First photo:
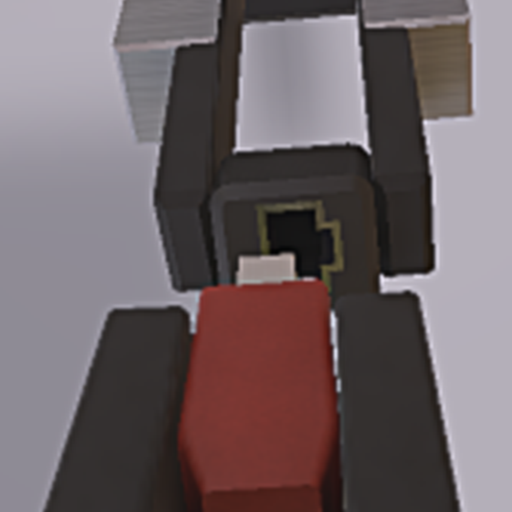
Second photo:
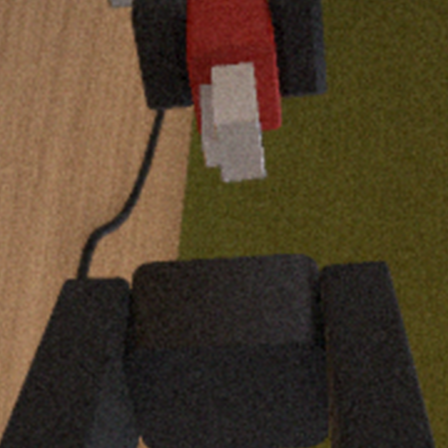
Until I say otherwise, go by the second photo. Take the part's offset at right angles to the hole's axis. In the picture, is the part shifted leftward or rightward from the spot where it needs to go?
It's shifted rightward.
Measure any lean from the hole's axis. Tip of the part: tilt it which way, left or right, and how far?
3° to the left
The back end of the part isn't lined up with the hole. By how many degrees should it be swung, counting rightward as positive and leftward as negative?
+3°
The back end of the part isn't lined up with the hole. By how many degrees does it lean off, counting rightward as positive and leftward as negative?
-3°
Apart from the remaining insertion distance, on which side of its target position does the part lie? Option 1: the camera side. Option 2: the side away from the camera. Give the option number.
1
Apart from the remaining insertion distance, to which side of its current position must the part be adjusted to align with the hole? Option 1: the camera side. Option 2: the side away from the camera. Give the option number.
2
